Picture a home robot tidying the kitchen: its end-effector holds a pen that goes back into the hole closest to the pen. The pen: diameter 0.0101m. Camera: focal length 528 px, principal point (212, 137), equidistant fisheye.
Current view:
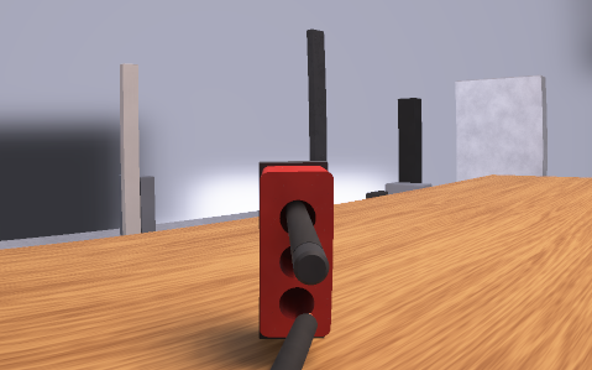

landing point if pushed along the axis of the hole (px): (309, 309)

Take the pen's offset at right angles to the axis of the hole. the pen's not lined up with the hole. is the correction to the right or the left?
to the left
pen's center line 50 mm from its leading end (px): (290, 359)
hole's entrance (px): (296, 304)
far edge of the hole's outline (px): (299, 320)
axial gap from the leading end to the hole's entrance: 7 mm
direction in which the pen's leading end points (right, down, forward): [0.31, -0.02, 0.95]

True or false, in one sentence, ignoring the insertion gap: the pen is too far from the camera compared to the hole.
True, it is too far from the camera.

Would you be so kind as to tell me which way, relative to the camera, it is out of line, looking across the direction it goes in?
Away from the camera

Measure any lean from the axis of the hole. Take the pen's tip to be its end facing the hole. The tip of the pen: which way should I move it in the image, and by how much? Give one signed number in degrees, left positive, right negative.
11°

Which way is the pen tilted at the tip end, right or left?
Right
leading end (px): (310, 314)
